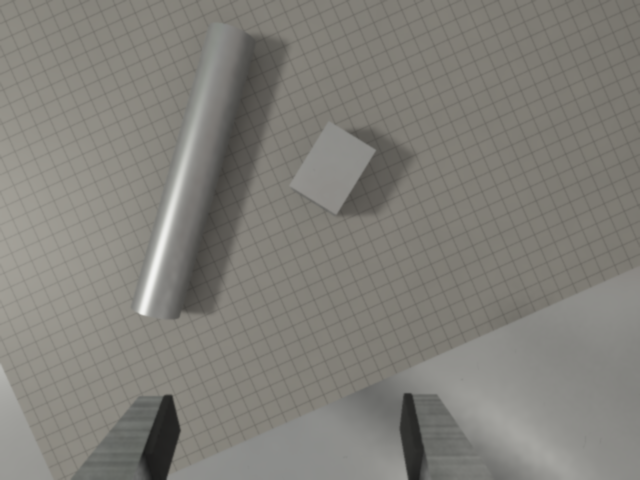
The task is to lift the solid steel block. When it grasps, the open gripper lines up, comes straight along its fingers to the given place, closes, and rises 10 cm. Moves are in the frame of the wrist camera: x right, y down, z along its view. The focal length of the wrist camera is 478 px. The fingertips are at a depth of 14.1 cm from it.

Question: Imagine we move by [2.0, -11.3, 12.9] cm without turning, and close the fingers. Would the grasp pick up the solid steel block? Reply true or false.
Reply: false
